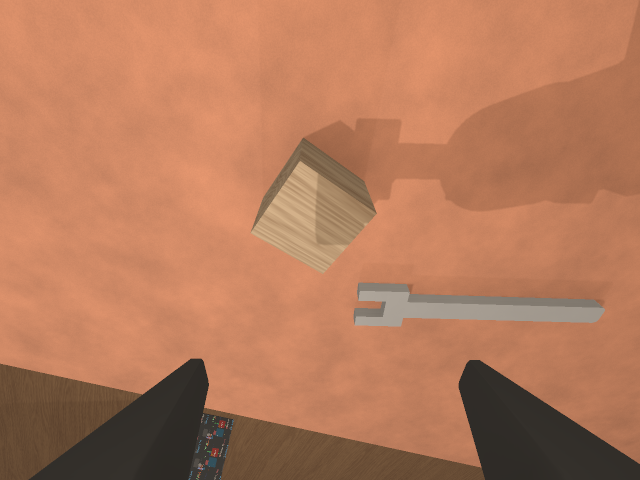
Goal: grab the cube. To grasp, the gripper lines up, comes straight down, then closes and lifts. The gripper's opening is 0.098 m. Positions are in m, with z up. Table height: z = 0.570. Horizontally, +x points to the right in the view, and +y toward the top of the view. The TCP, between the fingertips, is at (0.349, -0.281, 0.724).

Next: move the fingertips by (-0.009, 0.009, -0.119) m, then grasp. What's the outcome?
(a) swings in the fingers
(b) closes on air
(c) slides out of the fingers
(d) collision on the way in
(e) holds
e

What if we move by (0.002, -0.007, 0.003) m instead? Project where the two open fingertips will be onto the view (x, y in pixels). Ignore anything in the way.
(213, 389) and (467, 389)

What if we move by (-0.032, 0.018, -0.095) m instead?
(195, 215) and (355, 218)

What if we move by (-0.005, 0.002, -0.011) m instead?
(200, 344) and (440, 346)

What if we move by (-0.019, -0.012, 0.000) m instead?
(164, 391) and (409, 392)
